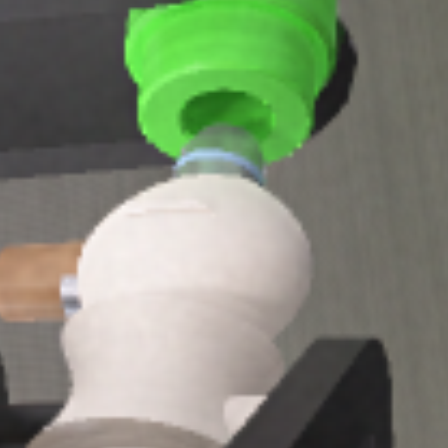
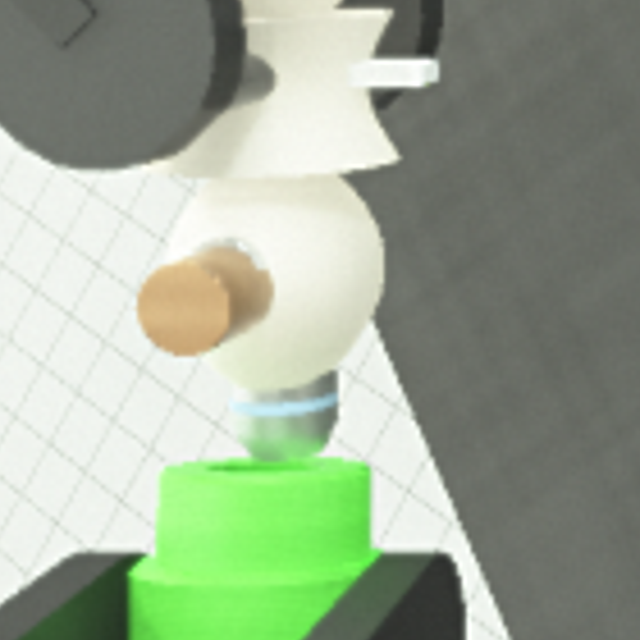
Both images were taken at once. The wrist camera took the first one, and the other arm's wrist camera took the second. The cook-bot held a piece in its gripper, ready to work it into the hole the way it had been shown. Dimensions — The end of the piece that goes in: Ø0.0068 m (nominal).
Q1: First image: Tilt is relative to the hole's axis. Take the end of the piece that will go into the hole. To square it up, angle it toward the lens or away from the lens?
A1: Away from the lens
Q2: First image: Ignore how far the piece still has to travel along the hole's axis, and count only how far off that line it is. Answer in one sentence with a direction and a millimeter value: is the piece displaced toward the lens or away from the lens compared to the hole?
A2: It is displaced 1.5 mm away from the lens.
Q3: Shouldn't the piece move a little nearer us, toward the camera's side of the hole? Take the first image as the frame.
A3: Yes
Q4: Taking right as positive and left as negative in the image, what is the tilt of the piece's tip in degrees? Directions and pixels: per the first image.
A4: 8°
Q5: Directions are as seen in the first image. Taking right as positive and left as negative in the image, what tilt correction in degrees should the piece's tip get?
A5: -8°
